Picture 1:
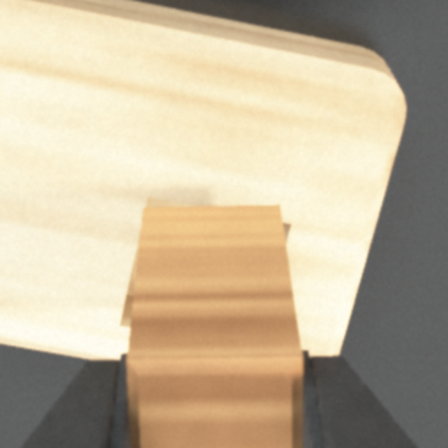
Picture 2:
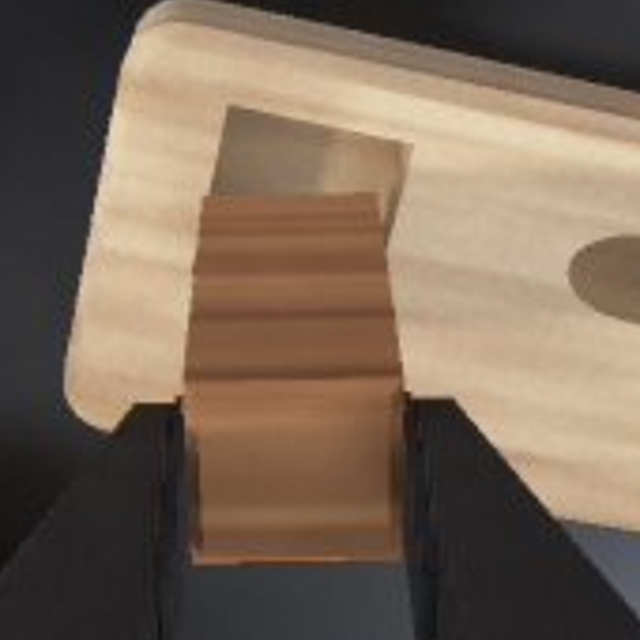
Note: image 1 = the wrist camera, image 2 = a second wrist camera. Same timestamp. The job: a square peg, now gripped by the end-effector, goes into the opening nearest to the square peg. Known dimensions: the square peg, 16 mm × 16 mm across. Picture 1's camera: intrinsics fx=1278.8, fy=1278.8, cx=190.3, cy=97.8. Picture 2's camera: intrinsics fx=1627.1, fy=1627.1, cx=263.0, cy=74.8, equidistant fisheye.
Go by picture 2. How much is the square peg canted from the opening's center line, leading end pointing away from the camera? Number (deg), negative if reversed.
-0.3

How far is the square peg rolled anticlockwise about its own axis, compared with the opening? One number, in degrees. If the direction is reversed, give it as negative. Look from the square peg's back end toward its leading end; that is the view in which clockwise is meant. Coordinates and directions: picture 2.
13.4

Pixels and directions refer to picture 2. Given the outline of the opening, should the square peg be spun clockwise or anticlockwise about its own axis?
clockwise

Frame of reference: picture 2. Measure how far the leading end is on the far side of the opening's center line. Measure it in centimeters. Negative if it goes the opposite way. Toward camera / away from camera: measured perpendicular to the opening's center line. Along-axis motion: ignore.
0.39

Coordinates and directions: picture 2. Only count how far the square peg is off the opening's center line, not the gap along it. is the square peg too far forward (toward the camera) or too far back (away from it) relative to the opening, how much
too far back, 3.9 mm

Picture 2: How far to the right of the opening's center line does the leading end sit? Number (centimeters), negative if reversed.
-0.07

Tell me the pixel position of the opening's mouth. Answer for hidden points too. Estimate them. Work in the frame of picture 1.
(204, 275)

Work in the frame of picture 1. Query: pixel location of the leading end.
(212, 264)

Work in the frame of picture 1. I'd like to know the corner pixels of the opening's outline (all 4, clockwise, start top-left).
(147, 196), (291, 223), (258, 351), (119, 326)

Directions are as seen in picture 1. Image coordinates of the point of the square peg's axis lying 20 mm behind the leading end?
(214, 348)

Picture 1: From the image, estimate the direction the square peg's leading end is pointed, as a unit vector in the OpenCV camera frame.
[0.01, -0.32, 0.95]

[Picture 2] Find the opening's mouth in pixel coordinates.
(301, 210)

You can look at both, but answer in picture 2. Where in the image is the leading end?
(291, 268)

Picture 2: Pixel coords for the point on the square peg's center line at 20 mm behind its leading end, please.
(292, 371)

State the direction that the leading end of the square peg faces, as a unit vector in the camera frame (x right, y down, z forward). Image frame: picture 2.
[0.01, -0.32, 0.95]

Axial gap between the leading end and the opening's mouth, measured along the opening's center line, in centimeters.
0.48 cm

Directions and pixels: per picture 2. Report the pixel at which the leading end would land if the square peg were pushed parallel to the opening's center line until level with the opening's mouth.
(292, 247)

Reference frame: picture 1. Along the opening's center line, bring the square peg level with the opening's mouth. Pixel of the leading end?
(211, 246)

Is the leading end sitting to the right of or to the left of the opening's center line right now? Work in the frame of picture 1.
right

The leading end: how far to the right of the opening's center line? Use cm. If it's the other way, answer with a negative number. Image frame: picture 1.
0.11
